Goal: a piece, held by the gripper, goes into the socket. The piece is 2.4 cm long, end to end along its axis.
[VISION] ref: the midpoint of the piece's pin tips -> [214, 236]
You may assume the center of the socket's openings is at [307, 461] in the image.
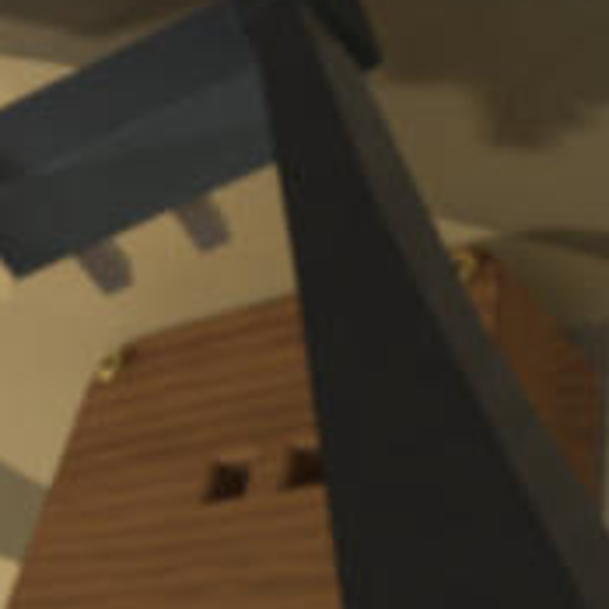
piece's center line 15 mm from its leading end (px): [151, 148]
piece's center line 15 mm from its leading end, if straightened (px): [126, 146]

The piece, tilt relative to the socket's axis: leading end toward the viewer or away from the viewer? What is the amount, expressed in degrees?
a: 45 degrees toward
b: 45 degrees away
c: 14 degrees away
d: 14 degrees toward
c

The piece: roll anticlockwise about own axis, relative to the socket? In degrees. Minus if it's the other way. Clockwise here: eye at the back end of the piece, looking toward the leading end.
22

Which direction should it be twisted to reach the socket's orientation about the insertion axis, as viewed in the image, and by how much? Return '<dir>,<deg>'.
clockwise,22
